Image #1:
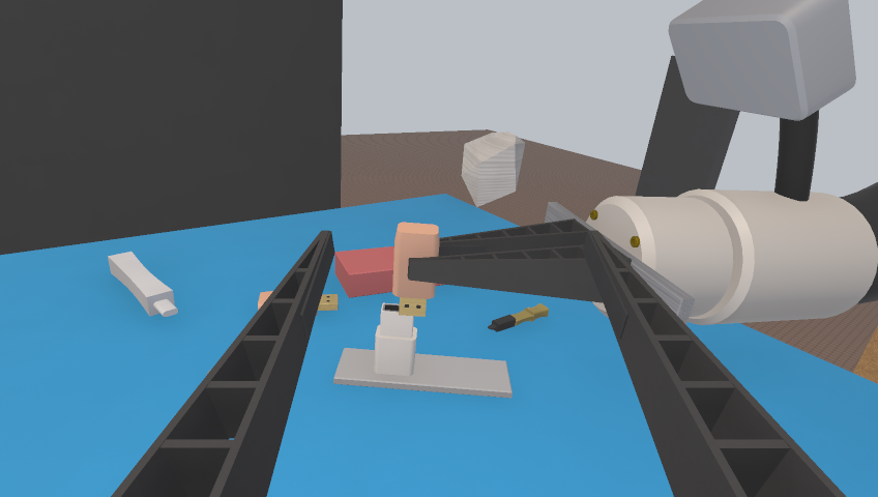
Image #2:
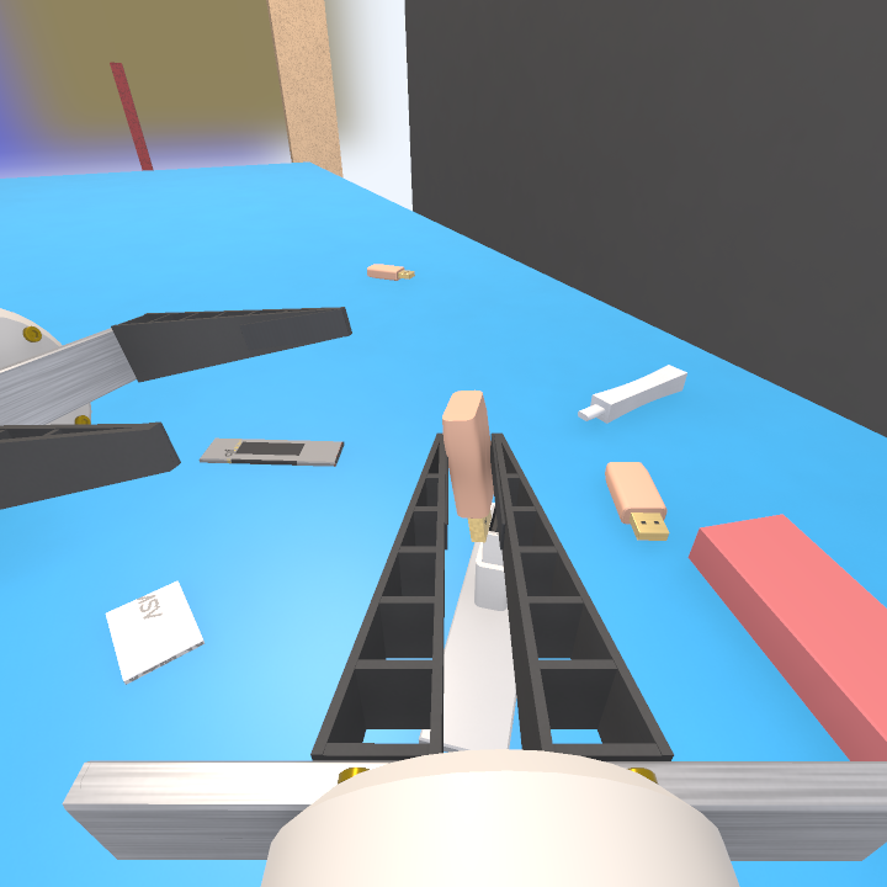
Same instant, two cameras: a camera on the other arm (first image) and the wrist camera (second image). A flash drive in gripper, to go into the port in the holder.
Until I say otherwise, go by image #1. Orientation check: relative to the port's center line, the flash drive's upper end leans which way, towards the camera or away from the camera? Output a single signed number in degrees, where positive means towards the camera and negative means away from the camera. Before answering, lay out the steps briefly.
If it were straight, the flash drive would be seen about 59° from end-on
It's seen about 51° from end-on
Its upper end leans 59 - 51 = 8° towards the camera, so its tip points away from the camera
So: 8
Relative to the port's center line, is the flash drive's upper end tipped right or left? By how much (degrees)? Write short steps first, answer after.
Tip at [412, 313]
30 mm back along its center line: [416, 257]
If it were straight, that would be at [416, 252]
The difference has a component of 0.7 px left
At about 2.34 px/mm, that's 0.7 / 2.34 = 0.3 mm
Its upper end leans asin(0.3 / 30) = 1° that way, so its tip points right
So: left, 1 degree
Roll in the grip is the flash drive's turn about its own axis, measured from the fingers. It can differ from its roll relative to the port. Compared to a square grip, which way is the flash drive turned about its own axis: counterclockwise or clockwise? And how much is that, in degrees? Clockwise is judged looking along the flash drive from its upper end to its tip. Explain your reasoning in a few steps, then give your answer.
Across its tip, its midline runs from [399, 312] to [425, 313]
Square in the fingers, that would run from [399, 314] to [425, 312]
So it's rolled about 13° clockwise
So: clockwise, 13 degrees
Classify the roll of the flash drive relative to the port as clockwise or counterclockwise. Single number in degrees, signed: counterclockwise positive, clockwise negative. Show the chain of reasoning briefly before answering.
Across its tip, its midline runs from [399, 312] to [425, 313]
Matched to the port, that would run from [399, 312] to [425, 314]
So it's rolled about 1° counterclockwise
So: 1
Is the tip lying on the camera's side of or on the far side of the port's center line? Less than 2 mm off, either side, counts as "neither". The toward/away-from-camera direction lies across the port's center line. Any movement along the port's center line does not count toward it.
camera's side
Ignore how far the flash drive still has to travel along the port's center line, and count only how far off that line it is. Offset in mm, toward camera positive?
4.7 mm
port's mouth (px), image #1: [398, 308]
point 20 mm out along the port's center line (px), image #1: [400, 269]
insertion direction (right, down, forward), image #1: [-0.09, 0.92, 0.39]
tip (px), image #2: [481, 529]
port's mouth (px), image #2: [499, 519]
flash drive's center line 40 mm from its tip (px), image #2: [465, 419]
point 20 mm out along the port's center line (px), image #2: [502, 469]
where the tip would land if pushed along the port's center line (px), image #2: [481, 531]
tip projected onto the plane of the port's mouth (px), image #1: [412, 314]
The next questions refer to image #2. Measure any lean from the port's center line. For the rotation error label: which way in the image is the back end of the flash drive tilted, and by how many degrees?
Left, 9°
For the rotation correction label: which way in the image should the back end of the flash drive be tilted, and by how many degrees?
Right, 9°
